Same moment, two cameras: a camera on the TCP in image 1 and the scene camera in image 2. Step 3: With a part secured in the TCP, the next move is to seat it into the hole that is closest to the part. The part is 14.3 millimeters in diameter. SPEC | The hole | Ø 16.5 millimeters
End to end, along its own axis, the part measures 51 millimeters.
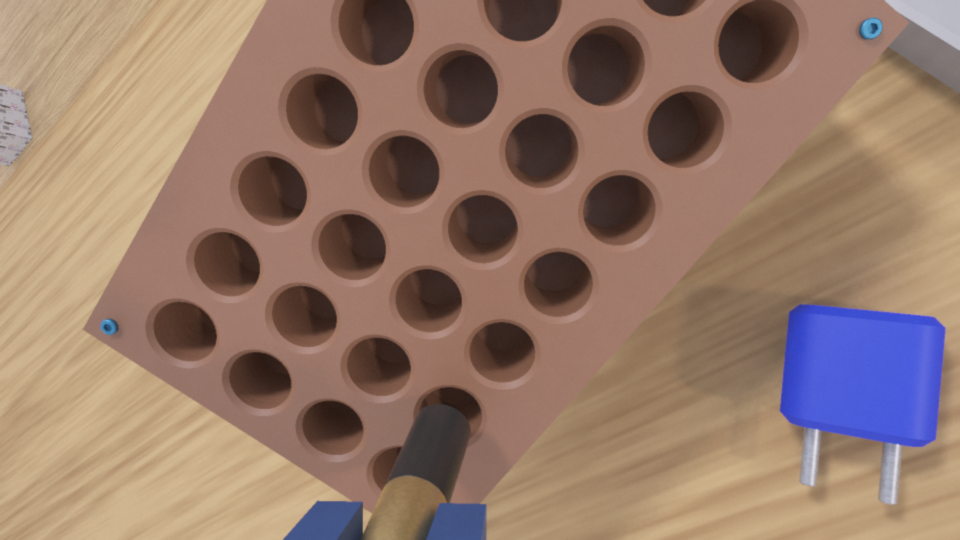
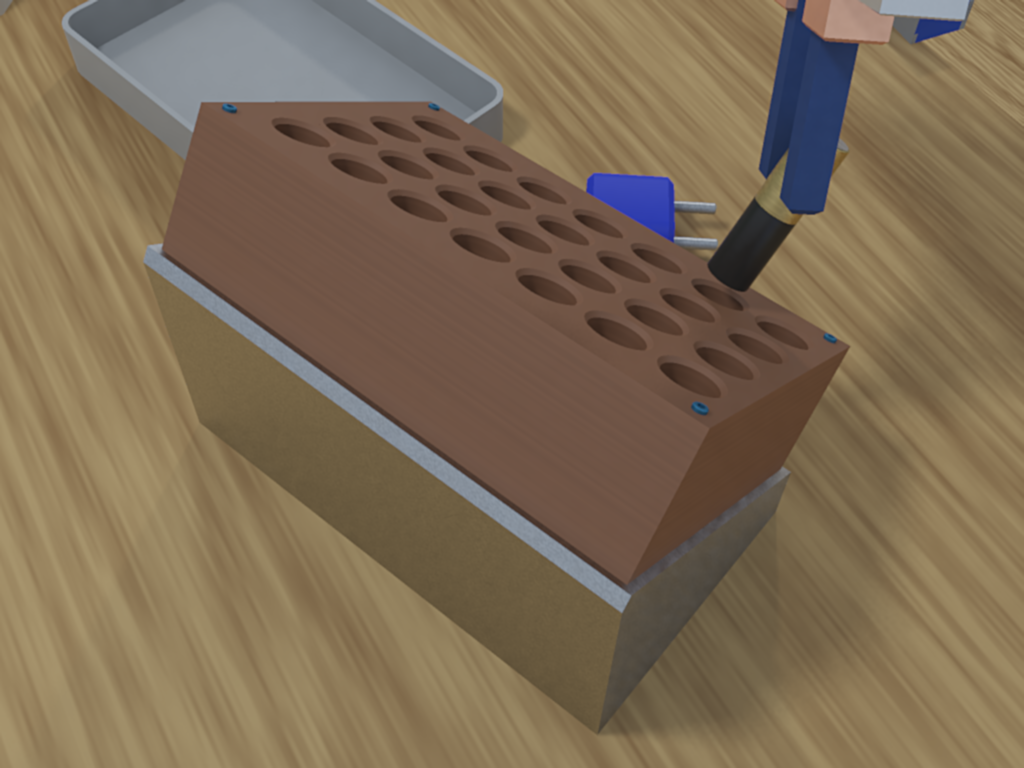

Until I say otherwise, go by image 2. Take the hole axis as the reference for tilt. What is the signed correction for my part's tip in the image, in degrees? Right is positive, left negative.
9°
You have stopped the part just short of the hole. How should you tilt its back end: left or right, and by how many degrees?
Left, 9°
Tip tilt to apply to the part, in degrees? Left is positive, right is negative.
-9°
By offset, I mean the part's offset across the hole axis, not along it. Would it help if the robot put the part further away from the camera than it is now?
Yes
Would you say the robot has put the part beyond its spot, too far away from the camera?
No
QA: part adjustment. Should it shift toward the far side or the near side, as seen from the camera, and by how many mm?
Far side, 1.3 mm
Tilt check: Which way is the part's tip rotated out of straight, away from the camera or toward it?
The tip is rotated 4° away from the camera.
